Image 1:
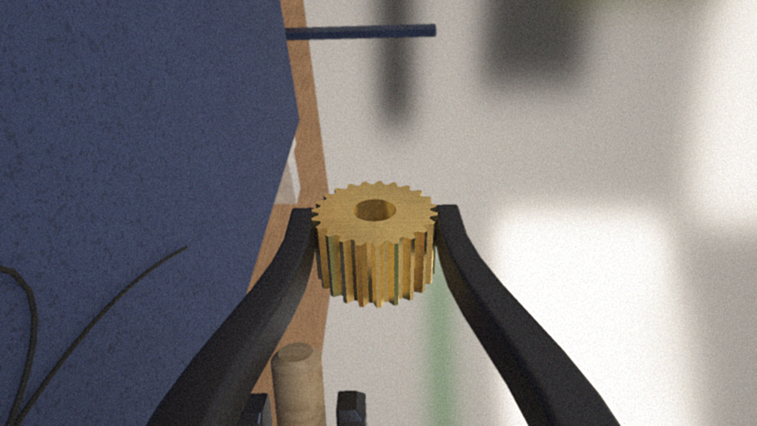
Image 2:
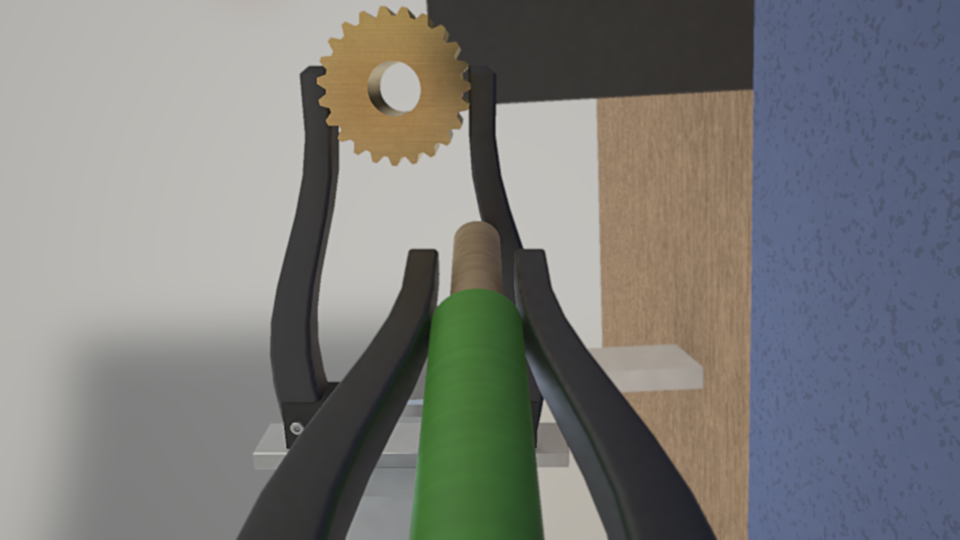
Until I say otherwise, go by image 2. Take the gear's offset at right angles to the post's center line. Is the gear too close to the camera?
Yes.

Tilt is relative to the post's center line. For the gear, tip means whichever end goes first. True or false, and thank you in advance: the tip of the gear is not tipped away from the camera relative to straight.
True

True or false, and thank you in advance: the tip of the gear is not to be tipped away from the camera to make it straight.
False

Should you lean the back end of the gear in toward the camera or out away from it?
toward

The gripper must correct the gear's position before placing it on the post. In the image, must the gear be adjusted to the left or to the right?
To the right

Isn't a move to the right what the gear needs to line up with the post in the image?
Yes
